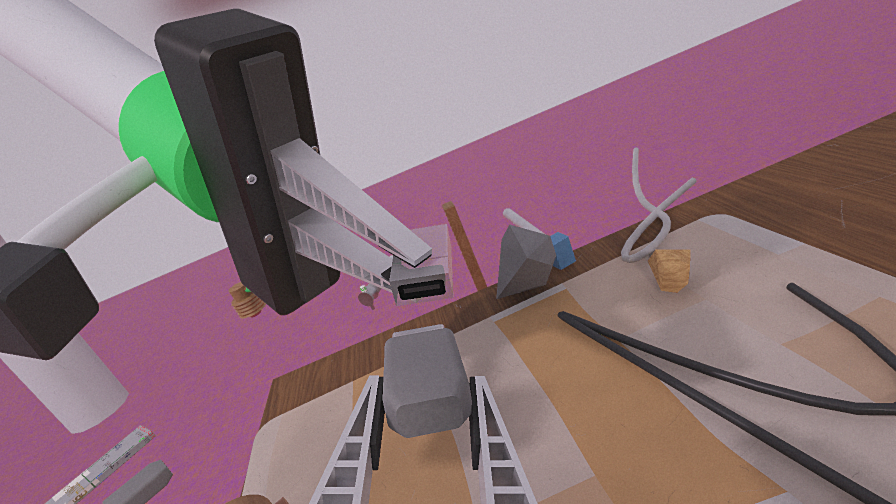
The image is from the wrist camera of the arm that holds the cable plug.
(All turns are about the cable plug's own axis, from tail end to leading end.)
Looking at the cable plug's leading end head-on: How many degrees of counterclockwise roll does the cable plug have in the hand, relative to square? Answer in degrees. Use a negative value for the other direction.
-9
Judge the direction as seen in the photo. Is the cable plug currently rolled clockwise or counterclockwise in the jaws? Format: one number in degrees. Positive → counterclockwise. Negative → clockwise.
9
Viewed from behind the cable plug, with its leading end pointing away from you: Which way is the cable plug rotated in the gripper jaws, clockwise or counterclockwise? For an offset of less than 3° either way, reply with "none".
Counterclockwise
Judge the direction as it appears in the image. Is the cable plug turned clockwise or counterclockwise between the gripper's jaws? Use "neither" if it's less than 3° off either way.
Counterclockwise
